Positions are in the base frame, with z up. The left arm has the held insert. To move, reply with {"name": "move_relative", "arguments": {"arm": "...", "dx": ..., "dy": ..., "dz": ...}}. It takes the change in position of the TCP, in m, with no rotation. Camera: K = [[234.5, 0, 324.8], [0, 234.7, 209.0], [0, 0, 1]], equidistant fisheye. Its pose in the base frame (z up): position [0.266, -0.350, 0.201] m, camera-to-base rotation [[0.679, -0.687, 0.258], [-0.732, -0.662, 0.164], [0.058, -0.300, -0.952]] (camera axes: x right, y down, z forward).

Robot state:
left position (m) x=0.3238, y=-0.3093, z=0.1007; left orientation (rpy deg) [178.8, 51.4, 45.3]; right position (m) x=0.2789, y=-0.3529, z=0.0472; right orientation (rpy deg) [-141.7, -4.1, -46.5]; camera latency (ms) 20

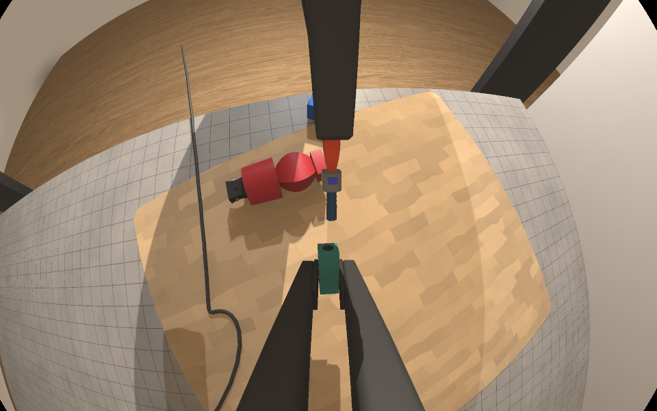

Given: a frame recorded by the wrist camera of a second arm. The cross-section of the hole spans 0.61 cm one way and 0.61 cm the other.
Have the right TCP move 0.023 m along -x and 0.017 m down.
{"name": "move_relative", "arguments": {"arm": "right", "dx": -0.0230, "dy": 0.0000, "dz": -0.0170}}

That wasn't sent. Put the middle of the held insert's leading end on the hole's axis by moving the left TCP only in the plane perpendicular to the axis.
{"name": "move_relative", "arguments": {"arm": "left", "dx": -0.0030, "dy": 0.0005, "dz": 0.0021}}

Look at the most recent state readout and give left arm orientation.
[178.8, 51.4, 45.3]
